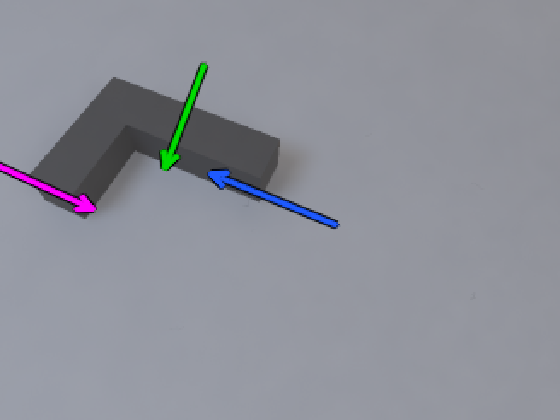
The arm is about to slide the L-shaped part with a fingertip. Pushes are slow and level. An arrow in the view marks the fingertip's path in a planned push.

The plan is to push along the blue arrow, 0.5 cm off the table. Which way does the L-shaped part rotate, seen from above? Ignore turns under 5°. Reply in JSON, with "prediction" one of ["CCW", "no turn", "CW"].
{"prediction": "no turn"}
